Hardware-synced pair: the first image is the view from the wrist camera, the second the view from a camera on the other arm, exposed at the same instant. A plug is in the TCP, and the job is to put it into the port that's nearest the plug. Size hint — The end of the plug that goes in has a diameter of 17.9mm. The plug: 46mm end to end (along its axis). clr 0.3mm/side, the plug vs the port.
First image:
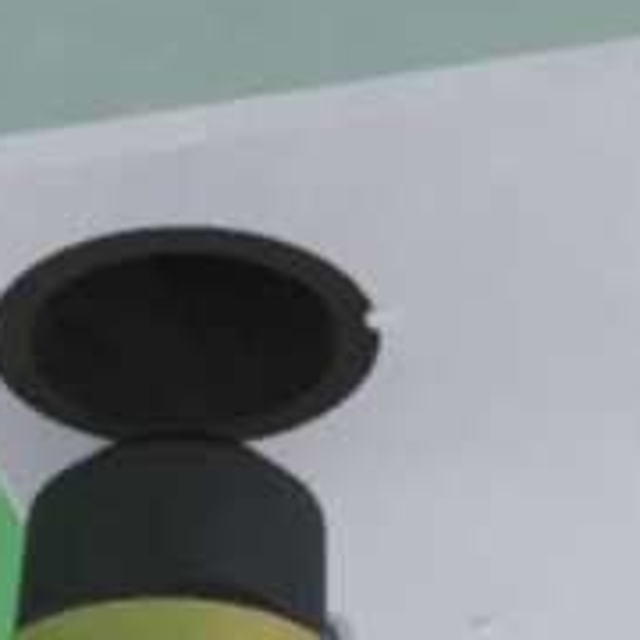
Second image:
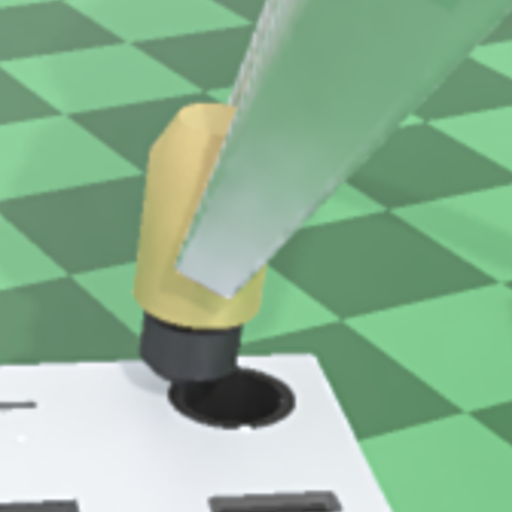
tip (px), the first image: (178, 490)
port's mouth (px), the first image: (184, 343)
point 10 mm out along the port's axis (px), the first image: (180, 495)
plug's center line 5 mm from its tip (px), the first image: (174, 564)
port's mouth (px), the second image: (231, 396)
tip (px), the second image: (186, 369)
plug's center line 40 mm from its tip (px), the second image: (216, 157)
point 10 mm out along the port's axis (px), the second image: (236, 347)
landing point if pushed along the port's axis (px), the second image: (184, 392)
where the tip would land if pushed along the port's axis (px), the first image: (181, 421)
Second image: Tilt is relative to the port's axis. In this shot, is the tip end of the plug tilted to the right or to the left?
It's tilted to the left.
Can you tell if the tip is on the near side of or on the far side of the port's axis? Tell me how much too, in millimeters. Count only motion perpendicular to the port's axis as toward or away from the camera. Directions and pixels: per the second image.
0 mm
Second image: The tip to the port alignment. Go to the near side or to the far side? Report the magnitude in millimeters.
0 mm
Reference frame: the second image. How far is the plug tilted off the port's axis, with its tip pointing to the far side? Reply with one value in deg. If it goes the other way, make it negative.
-1
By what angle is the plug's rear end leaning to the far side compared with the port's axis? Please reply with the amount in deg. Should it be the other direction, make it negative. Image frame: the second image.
1
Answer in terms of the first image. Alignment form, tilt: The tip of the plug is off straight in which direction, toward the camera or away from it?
The tip is off straight by 4° away from the camera.
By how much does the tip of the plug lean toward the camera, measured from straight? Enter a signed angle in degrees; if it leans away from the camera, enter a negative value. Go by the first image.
-4°
